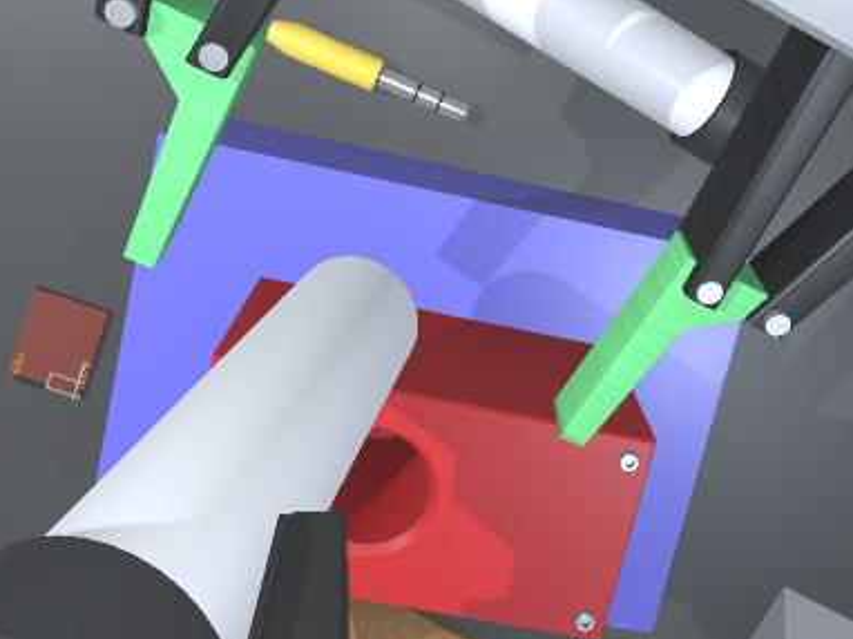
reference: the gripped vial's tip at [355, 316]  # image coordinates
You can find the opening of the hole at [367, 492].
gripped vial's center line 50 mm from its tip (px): [256, 451]
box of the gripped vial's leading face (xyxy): [299, 261, 412, 371]
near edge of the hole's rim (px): [378, 434]
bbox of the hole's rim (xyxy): [304, 433, 430, 549]
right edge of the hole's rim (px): [429, 501]
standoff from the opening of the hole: 5.0 mm
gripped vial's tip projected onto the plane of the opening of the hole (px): [357, 307]

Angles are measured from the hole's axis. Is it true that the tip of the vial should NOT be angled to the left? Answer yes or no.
no

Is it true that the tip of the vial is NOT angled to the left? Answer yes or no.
yes

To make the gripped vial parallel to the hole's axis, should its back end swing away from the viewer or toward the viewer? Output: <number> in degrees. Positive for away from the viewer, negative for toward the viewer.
-3

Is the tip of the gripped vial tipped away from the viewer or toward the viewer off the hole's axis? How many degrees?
toward, 3 degrees

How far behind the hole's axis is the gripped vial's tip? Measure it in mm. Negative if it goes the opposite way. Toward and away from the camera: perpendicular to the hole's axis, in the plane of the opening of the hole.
-42.8

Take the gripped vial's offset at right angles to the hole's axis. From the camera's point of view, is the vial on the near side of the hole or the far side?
The near side.
